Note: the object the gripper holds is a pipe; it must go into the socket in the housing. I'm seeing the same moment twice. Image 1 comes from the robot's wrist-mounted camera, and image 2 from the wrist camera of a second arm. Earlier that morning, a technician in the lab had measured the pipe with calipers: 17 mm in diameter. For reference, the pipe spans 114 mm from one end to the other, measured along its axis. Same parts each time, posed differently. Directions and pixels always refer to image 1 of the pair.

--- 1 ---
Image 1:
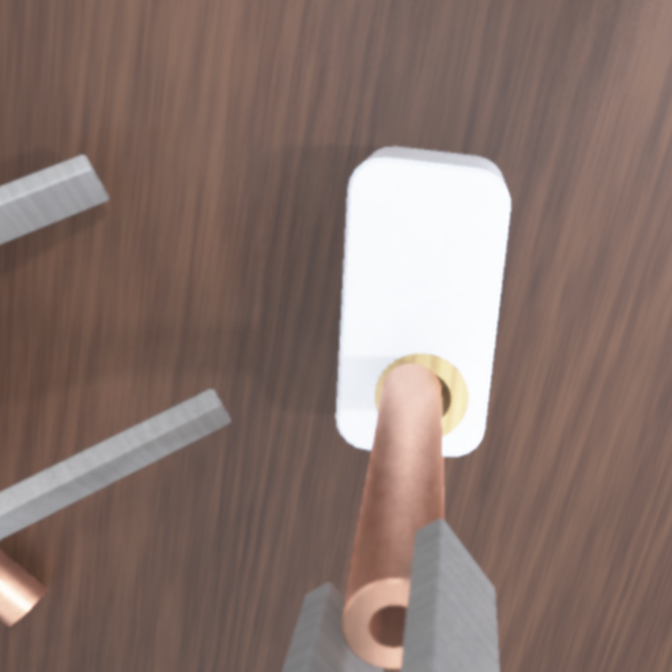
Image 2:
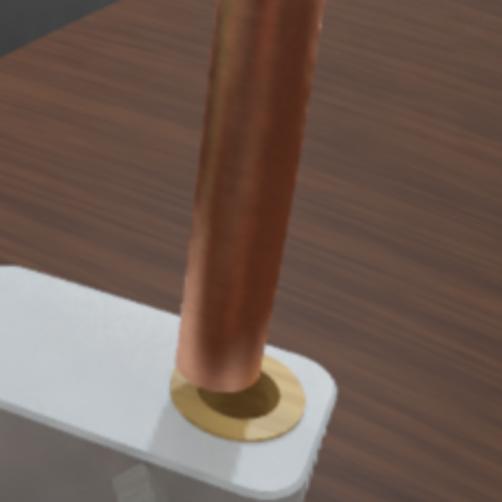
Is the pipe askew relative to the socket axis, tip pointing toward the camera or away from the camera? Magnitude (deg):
away, 1.9°
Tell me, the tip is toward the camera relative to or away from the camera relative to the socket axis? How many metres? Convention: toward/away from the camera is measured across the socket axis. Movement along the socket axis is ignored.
toward, 0.0044 m
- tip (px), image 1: (411, 391)

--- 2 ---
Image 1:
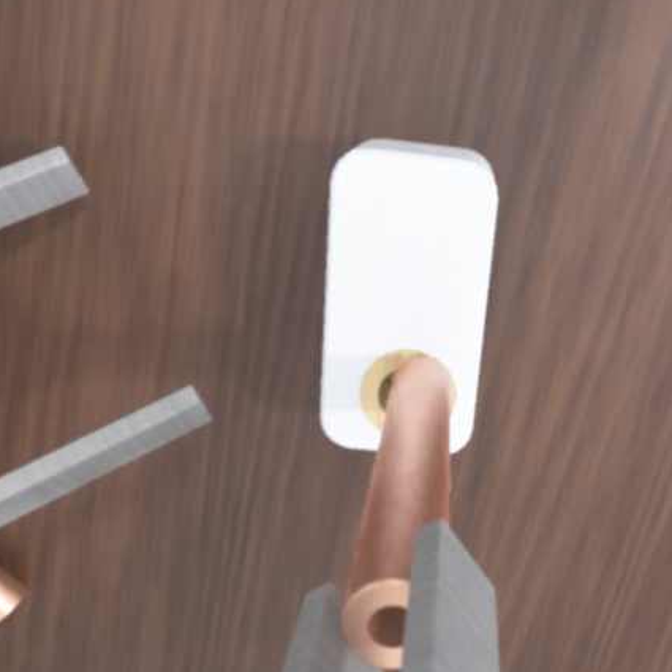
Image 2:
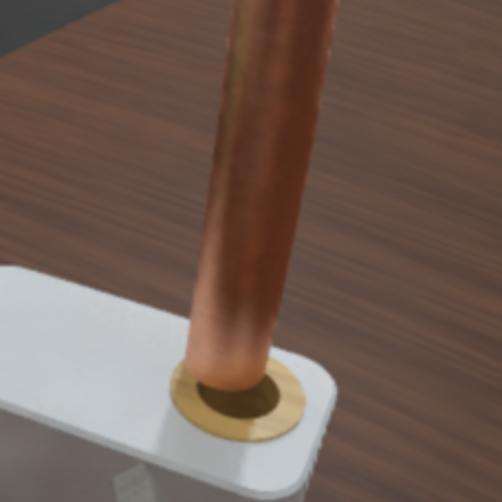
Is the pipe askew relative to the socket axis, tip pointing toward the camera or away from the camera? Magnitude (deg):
away, 0.6°
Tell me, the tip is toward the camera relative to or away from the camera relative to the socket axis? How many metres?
toward, 0.0048 m
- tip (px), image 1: (422, 385)

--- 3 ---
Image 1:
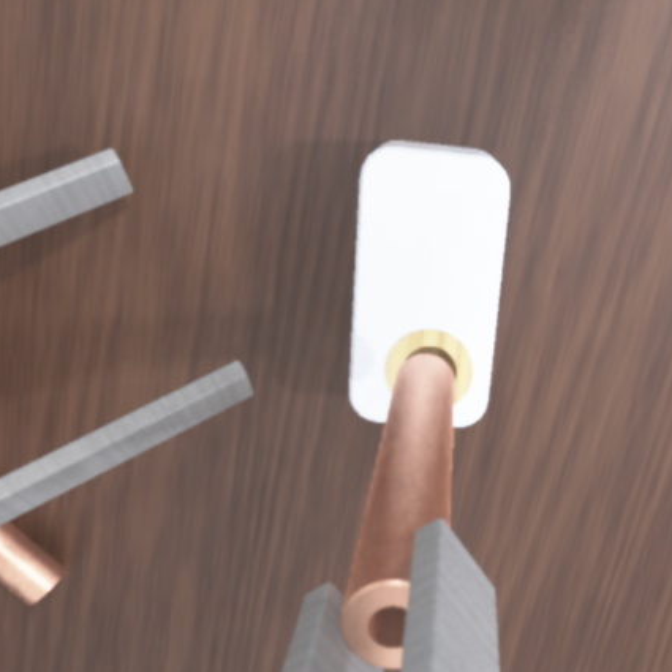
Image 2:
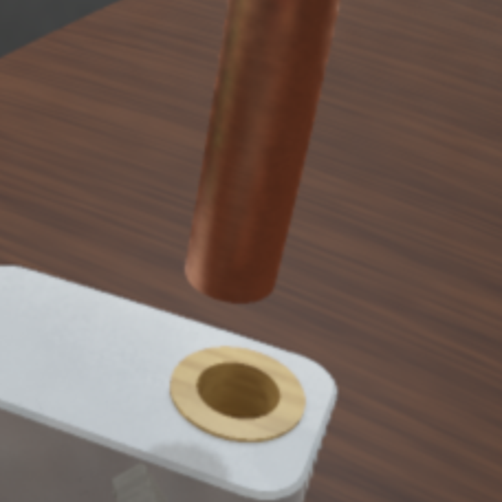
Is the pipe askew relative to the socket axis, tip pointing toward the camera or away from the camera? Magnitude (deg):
toward, 1.6°
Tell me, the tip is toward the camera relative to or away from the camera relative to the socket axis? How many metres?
toward, 0.0058 m
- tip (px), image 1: (425, 382)
